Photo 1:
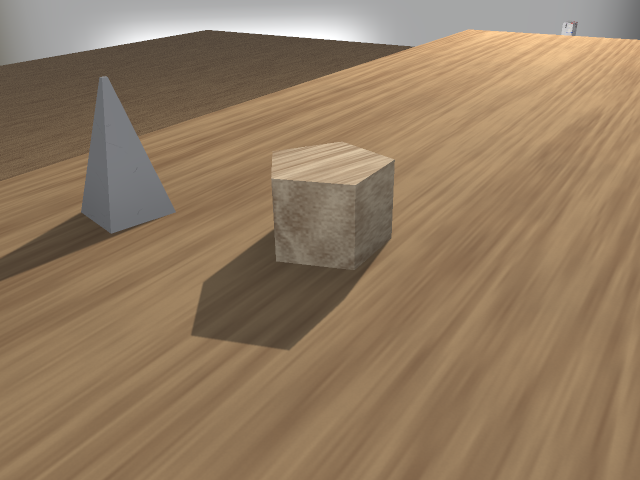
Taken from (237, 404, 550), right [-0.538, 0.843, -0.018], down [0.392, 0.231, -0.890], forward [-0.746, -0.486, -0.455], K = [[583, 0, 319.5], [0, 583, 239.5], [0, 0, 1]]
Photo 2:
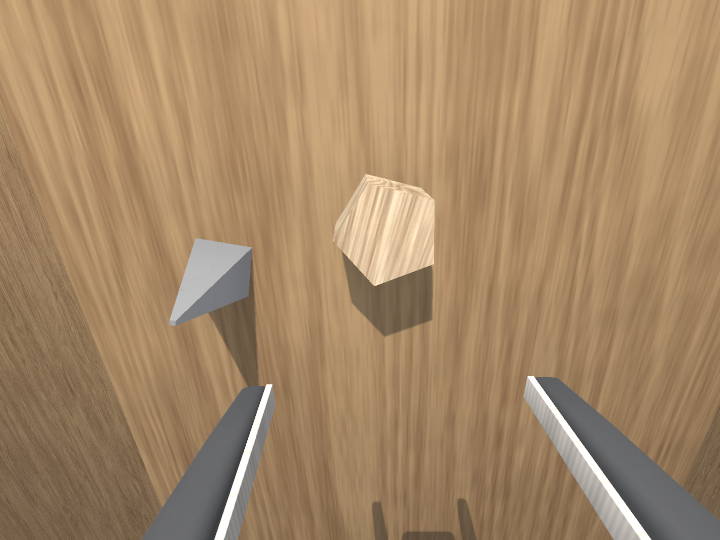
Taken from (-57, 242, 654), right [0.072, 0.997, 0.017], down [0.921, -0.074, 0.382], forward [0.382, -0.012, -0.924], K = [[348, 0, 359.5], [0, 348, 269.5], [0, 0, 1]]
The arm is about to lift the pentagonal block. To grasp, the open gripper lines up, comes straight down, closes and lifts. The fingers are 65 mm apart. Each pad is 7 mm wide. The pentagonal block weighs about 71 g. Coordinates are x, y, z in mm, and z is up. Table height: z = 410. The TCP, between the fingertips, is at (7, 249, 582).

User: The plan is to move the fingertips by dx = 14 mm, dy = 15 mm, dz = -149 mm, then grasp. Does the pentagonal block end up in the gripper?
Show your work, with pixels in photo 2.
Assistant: Open fingertips: (346, 250) and (443, 247)
Their height above the table: 23 mm
Way in: clear.
The fingers overlap it by 20 mm from their tips.
Width at the pads: 53 mm
Once gripped, the pads press on it about 20° from head-on.
Weight: about 71 g
Center of mass: (385, 226), 15 mm horizontally from the middle of where it's gripped
The pads can hold that.
Answer: Yes

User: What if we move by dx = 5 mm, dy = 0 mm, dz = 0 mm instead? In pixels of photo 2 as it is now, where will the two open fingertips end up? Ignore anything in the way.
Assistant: (277, 409) and (522, 401)

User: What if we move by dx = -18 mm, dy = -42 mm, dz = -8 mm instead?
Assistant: (111, 330) and (358, 322)

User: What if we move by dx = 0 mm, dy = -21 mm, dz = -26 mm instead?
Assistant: (228, 341) and (425, 335)

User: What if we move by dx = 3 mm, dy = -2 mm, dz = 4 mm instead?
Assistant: (265, 414) and (523, 406)
